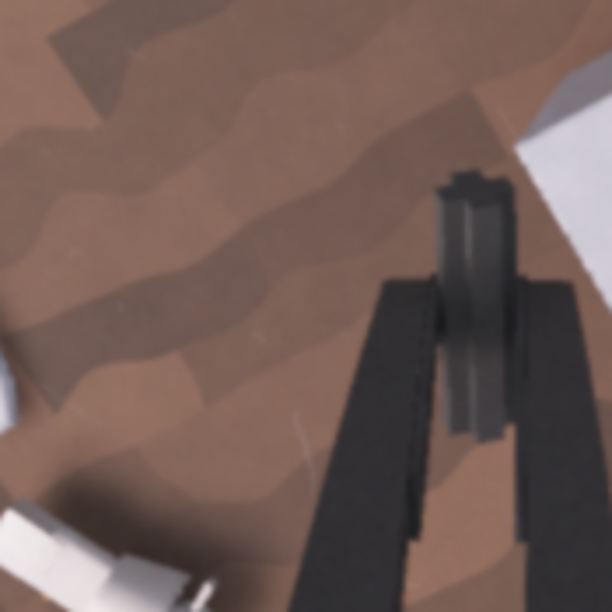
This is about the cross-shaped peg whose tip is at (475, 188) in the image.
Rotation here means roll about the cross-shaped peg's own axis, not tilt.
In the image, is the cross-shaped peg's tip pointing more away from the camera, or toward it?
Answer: Toward

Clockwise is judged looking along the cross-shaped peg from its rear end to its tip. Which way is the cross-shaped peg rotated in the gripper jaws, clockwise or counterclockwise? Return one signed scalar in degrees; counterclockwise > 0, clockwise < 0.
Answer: -18
